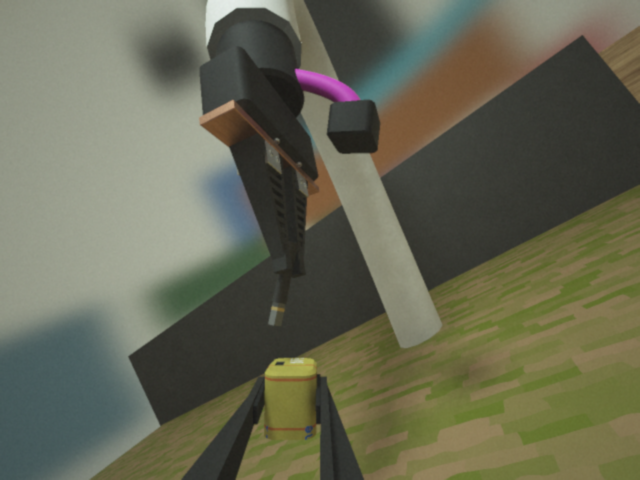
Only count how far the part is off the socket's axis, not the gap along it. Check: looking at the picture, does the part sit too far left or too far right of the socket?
Too far left
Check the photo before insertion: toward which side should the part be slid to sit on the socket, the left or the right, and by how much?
The right, 3.6 mm
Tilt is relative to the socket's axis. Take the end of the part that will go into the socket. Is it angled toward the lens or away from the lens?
Toward the lens
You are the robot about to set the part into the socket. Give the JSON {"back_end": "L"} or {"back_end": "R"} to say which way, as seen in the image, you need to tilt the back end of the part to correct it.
{"back_end": "L"}
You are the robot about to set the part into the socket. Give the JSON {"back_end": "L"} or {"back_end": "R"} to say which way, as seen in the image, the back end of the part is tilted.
{"back_end": "R"}
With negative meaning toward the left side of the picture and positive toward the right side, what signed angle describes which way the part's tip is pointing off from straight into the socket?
-11°
